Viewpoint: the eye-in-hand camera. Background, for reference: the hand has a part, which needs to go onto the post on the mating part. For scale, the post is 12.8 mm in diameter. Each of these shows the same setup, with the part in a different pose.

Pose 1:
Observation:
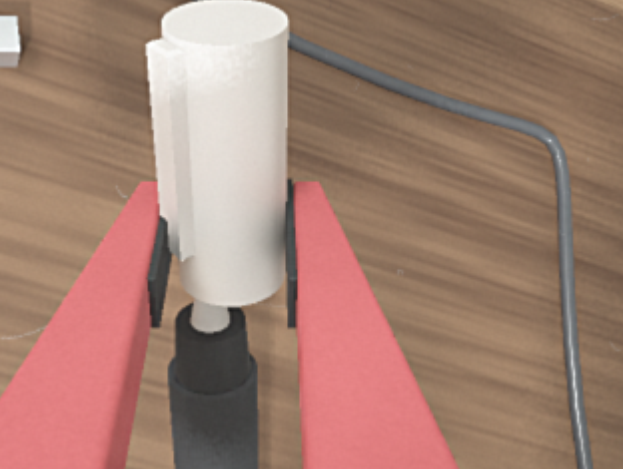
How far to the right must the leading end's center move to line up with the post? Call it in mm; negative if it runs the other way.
-3.7

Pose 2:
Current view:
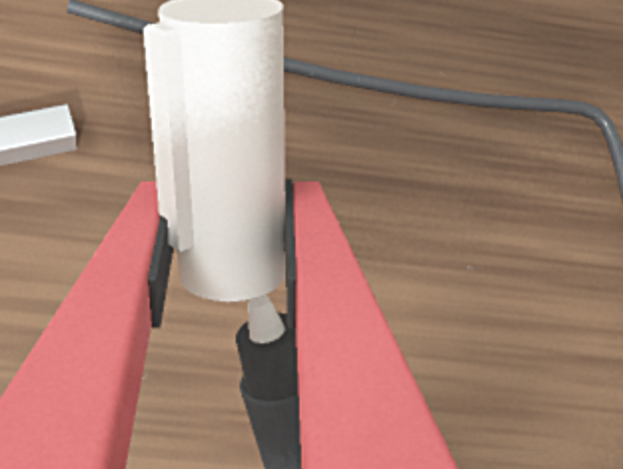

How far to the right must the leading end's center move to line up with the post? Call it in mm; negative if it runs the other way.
2.8

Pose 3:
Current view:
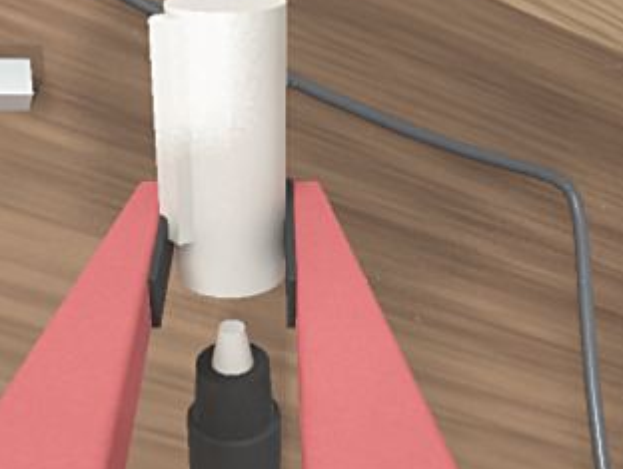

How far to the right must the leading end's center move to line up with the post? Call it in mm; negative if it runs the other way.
-0.1

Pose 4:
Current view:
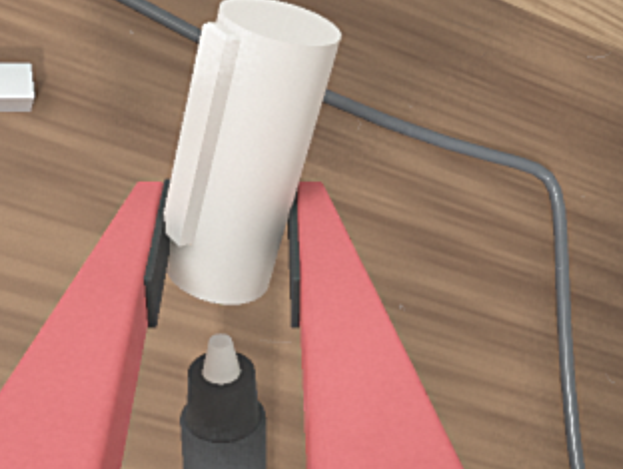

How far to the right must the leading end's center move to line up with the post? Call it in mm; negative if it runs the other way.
0.2

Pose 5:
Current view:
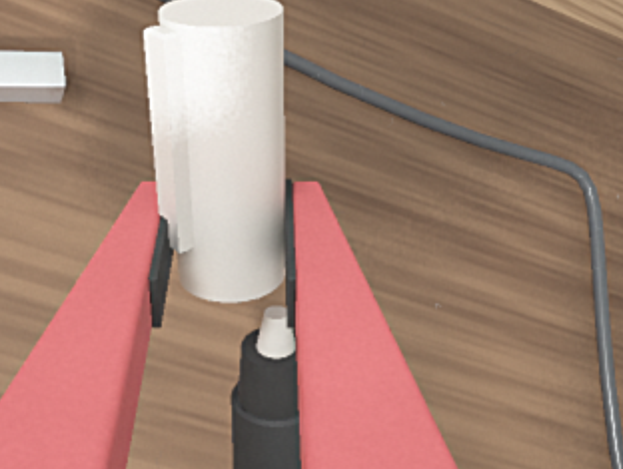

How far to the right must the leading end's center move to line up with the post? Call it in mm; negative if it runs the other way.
6.9
